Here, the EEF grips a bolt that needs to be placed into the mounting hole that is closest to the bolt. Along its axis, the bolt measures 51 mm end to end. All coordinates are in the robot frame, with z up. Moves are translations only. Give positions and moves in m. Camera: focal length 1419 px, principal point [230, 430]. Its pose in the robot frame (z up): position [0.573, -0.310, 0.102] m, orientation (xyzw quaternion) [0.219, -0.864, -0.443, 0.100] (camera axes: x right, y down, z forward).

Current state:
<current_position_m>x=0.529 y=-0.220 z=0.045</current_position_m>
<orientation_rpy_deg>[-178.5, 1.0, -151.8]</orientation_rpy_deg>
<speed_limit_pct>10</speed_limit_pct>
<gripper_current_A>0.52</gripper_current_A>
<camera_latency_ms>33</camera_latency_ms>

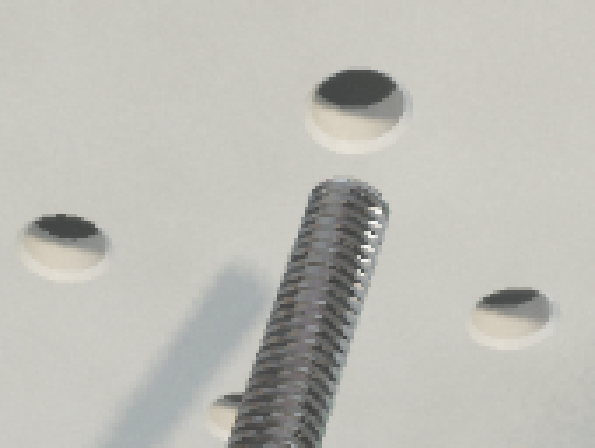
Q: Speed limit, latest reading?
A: 10%

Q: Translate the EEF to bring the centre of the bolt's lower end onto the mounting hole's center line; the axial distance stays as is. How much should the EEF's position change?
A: x=-0.001 y=0.000 z=0.000

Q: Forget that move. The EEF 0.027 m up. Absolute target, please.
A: x=0.529 y=-0.220 z=0.072
